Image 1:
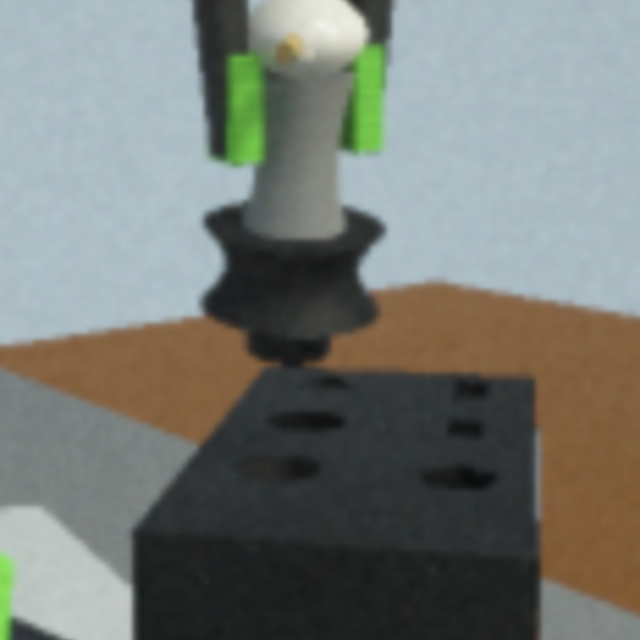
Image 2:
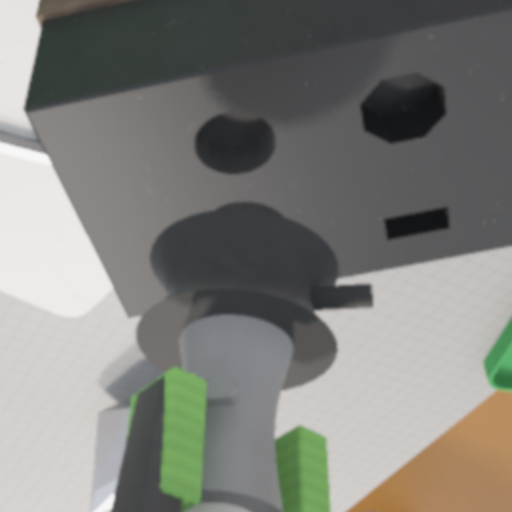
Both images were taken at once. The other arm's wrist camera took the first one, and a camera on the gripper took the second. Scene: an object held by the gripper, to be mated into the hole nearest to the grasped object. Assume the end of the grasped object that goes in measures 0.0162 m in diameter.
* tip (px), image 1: [287, 350]
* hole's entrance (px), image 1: [278, 467]
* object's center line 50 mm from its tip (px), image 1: [301, 83]
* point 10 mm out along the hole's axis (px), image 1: [278, 416]
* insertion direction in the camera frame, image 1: [0.02, 0.99, 0.15]
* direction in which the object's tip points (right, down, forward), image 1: [-0.02, 0.95, 0.32]
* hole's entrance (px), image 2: [235, 143]
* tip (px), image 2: [248, 228]
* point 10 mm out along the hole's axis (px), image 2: [237, 177]
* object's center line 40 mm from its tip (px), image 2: [227, 436]
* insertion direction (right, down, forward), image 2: [-0.07, -0.67, 0.74]
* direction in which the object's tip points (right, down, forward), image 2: [0.07, -0.75, 0.66]
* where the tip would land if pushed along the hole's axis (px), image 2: [241, 148]
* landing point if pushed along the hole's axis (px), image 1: [288, 466]
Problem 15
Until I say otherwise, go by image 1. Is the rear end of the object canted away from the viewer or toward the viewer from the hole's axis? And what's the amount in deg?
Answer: toward, 10°
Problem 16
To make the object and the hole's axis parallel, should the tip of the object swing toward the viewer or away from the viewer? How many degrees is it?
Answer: toward, 10°
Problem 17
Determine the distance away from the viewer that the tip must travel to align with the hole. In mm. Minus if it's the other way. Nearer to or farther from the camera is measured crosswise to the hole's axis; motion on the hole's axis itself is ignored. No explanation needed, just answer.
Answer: -1
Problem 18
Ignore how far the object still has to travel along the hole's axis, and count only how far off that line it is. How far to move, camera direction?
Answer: 1 mm toward the camera.
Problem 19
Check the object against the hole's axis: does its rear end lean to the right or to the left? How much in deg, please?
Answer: right, 3°
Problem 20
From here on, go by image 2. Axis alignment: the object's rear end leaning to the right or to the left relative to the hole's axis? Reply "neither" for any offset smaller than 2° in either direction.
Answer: left
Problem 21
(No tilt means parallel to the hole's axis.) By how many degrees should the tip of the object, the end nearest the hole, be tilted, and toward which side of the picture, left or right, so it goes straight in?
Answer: 8° to the left
